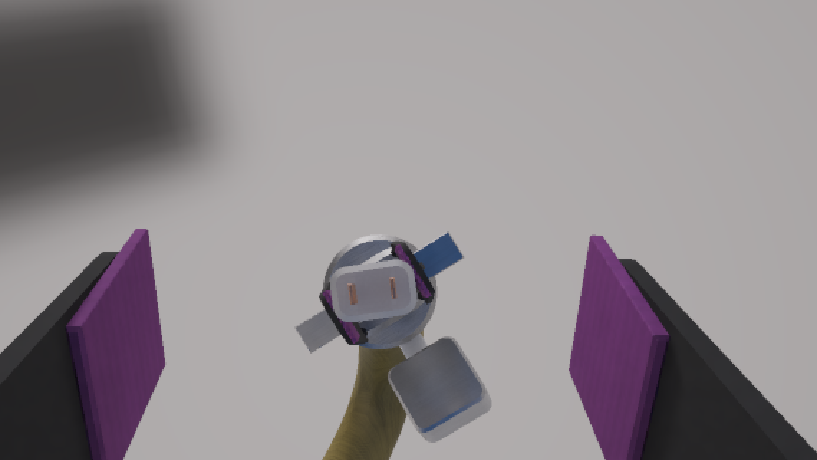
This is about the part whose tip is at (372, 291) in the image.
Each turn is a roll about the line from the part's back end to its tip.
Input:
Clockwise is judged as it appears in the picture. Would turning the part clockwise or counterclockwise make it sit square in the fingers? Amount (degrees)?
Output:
Counterclockwise, 24 degrees
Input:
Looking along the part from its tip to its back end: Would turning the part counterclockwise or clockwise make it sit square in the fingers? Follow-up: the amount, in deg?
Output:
Counterclockwise, 24 degrees
